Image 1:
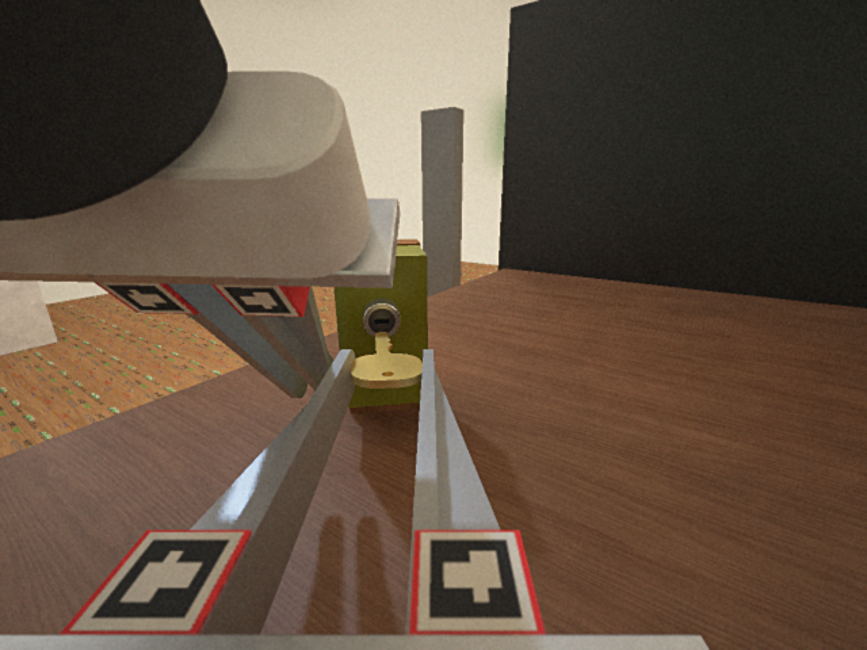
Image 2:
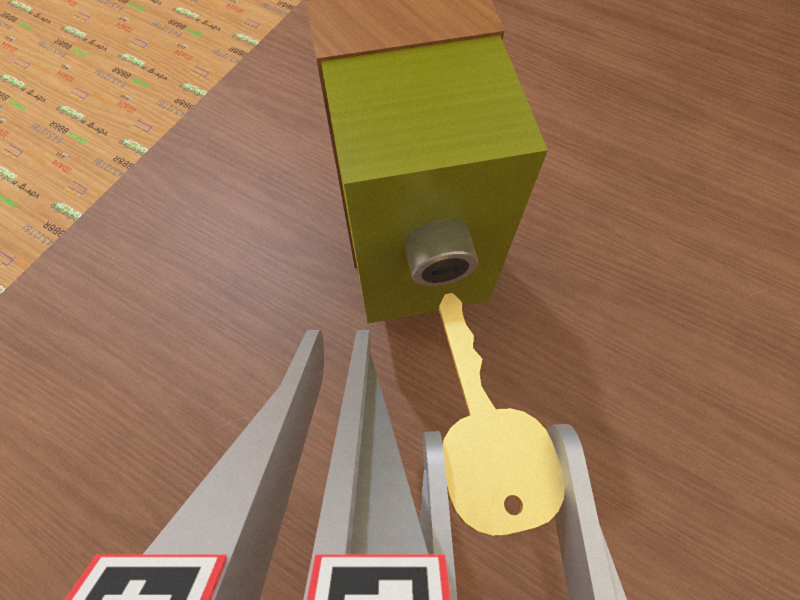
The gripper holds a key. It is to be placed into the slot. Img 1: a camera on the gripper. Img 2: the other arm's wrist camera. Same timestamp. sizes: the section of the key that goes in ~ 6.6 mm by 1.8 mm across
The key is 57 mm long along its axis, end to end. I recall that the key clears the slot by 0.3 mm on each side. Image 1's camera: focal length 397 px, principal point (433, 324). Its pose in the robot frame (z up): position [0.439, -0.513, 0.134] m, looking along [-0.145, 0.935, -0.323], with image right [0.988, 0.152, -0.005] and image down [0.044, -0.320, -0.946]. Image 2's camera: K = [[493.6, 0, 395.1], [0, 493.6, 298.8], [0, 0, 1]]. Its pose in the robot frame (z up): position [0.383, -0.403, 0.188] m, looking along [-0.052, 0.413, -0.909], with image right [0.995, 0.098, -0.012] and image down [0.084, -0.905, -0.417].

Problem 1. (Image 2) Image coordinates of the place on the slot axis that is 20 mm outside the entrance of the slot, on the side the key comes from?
(464, 343)
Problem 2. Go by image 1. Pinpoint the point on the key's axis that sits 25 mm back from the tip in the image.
(384, 351)
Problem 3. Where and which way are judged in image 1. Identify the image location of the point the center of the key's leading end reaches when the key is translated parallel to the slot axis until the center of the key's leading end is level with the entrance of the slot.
(382, 329)
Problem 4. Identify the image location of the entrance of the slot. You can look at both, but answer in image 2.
(445, 270)
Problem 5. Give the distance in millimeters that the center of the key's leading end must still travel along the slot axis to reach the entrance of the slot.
5.1 mm
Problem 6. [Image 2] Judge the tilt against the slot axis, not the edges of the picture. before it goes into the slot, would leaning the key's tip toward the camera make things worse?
no
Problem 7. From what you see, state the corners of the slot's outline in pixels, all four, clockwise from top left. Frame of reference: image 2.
(431, 271), (459, 266), (458, 270), (431, 275)
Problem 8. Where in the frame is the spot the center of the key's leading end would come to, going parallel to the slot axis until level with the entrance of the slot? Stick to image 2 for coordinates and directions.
(443, 278)
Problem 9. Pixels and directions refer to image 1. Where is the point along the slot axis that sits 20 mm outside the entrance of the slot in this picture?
(382, 336)
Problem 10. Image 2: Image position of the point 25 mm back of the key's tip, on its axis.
(475, 386)
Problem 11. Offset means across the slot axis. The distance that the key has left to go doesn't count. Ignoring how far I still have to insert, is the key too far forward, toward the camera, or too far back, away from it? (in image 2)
It's too far back.
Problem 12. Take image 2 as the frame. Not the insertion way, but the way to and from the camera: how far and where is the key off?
4.1 mm too far from the camera
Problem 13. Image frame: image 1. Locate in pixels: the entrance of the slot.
(381, 321)
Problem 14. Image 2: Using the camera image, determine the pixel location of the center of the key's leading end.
(448, 295)
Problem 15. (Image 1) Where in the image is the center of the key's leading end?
(382, 333)
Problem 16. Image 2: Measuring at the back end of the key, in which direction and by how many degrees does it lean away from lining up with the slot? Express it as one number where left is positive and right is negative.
-2°
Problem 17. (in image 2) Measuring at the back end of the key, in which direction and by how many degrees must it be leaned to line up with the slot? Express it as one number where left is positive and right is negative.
+2°
